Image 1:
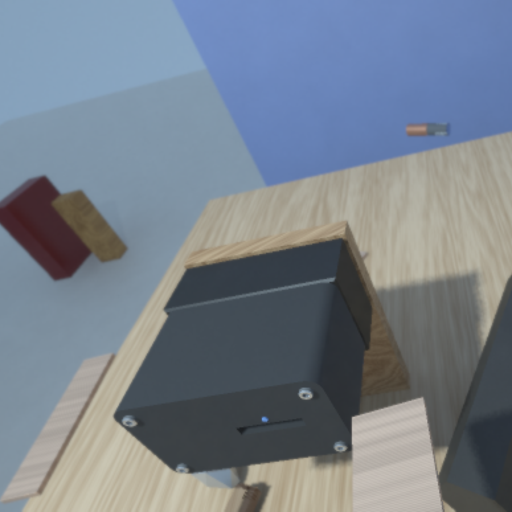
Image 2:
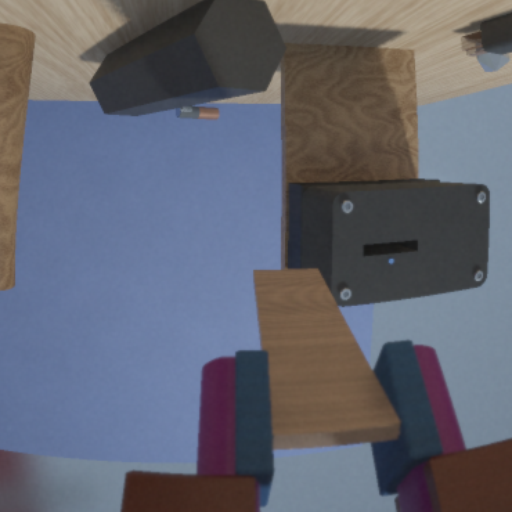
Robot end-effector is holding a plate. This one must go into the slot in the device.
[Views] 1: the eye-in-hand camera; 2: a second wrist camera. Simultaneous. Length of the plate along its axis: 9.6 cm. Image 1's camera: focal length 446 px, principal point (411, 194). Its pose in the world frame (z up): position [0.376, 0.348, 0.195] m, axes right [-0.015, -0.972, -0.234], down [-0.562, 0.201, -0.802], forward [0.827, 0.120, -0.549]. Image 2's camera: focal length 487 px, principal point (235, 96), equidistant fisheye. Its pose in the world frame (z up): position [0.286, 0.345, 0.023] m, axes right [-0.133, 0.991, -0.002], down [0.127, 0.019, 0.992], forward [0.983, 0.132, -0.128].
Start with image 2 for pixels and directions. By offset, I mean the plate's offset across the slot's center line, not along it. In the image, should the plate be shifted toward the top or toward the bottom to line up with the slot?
Toward the top

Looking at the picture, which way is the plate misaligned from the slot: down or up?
Down

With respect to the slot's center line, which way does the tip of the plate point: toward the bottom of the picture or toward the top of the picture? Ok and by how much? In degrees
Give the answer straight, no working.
up, 5°

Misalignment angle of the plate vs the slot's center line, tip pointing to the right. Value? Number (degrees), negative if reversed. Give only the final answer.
8

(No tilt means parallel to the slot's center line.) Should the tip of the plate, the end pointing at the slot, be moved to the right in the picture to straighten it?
No

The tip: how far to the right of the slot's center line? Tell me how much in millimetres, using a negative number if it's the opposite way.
-43.5

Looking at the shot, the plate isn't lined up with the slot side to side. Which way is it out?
Left
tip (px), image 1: (389, 410)
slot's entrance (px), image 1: (271, 426)
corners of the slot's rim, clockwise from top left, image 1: (235, 428), (301, 418), (306, 425), (241, 435)
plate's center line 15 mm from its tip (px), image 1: (393, 457)
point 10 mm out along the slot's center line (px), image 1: (263, 457)
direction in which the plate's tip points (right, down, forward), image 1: [-0.12, -0.45, 0.88]
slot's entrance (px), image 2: (391, 248)
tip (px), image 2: (285, 274)
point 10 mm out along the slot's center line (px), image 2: (402, 252)
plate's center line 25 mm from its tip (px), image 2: (293, 299)
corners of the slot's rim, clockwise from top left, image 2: (363, 244), (417, 239), (417, 251), (363, 256)
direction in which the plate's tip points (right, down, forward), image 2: [0.00, 0.03, 1.00]
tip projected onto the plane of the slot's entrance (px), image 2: (282, 271)
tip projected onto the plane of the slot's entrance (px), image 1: (389, 398)

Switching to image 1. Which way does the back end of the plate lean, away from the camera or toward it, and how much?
Toward the camera, 8 degrees.

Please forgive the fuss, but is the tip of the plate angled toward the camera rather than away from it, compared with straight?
No
